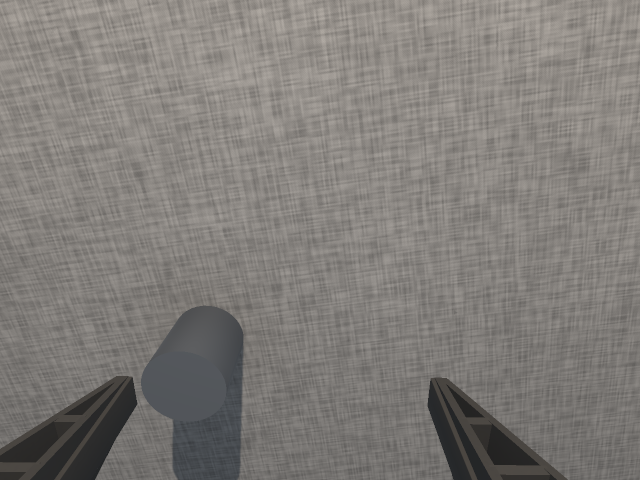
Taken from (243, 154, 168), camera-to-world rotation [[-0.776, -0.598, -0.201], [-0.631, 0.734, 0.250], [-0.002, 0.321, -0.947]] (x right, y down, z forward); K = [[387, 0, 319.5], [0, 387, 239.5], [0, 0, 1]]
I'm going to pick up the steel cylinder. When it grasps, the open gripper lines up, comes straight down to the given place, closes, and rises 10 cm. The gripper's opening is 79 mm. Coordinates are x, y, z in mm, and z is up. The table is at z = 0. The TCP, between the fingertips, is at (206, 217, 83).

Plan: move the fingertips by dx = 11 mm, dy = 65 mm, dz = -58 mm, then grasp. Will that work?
Yes

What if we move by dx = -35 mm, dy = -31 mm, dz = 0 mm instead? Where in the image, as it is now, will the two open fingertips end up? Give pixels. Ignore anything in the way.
(307, 384) and (602, 386)

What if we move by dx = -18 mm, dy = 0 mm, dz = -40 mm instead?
(224, 341) and (434, 342)

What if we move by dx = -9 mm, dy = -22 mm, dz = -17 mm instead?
(223, 321) and (486, 322)

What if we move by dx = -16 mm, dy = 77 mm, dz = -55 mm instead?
(134, 432) and (305, 433)
